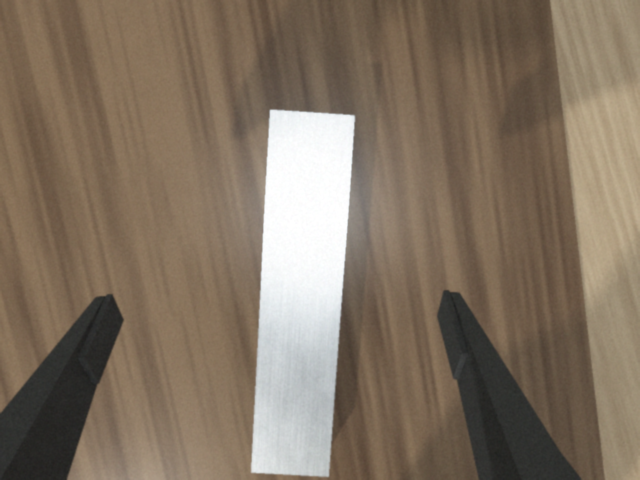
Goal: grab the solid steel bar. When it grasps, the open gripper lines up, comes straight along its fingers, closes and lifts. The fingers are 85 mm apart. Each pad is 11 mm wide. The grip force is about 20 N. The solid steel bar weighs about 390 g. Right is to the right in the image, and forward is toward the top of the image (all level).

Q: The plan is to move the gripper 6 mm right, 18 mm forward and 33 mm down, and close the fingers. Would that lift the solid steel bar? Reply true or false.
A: true
